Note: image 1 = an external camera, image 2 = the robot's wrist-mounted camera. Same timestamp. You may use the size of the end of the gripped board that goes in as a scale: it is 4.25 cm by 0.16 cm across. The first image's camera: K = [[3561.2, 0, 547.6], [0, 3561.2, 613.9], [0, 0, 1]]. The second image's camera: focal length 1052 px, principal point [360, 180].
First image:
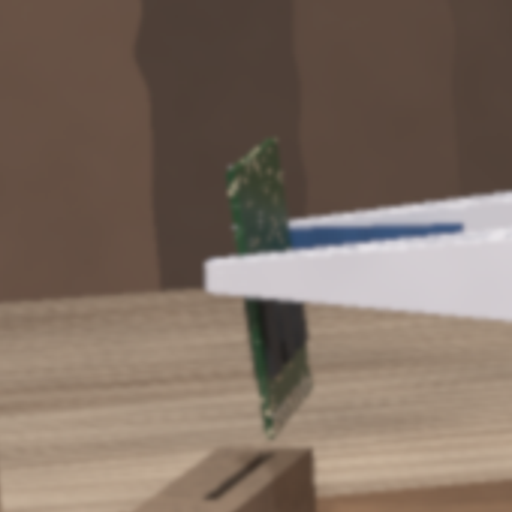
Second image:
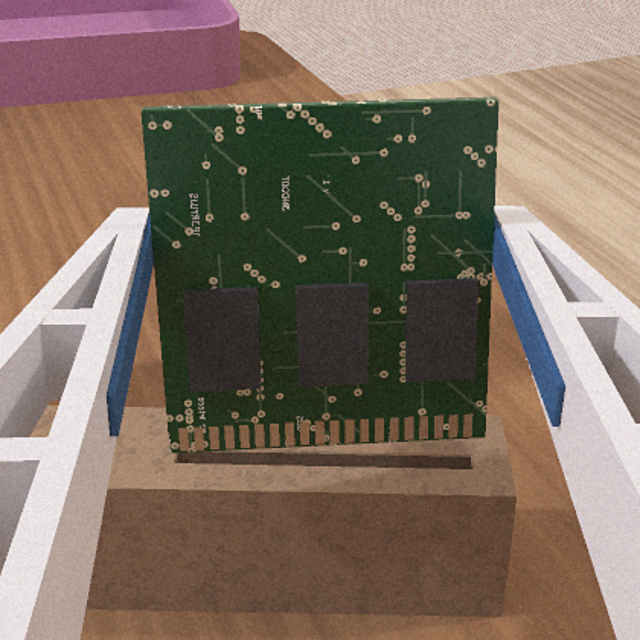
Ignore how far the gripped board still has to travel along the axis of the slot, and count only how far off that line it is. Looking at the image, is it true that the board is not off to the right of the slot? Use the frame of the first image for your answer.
No

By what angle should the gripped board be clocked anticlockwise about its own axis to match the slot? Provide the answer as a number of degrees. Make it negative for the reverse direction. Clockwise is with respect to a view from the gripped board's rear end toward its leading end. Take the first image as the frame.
-4

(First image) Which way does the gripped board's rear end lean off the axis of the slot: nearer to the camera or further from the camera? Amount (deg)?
1° nearer

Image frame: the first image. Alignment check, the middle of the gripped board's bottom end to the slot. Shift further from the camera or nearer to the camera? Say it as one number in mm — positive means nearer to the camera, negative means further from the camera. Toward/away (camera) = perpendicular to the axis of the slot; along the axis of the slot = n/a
-2

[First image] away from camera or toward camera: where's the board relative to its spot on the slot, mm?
toward camera, 2 mm

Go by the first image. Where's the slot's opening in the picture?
[240, 474]

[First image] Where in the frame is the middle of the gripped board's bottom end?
[290, 414]

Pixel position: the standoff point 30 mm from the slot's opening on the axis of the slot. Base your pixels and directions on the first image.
[230, 312]

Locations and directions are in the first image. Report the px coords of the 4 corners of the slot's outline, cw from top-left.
[201, 498], [262, 452], [276, 452], [217, 498]

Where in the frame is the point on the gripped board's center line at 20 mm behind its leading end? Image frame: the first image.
[274, 306]

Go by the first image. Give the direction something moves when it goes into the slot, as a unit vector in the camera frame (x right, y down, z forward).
[0.04, 0.97, 0.23]

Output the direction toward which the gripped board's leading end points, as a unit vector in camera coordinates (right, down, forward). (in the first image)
[0.13, 0.96, 0.25]

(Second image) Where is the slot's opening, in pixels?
[324, 458]

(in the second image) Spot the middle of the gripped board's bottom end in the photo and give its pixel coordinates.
[328, 442]

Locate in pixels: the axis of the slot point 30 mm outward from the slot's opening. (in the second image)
[328, 284]

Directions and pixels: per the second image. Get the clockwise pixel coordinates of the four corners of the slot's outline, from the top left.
[178, 449], [470, 455], [472, 468], [175, 462]

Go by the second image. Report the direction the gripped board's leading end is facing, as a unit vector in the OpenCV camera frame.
[0.01, 0.94, 0.35]

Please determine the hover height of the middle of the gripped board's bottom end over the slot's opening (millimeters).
11

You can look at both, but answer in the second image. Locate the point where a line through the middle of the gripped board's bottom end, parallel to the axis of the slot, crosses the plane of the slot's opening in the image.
[327, 505]

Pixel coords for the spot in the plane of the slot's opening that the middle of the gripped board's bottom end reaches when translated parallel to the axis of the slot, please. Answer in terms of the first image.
[293, 474]
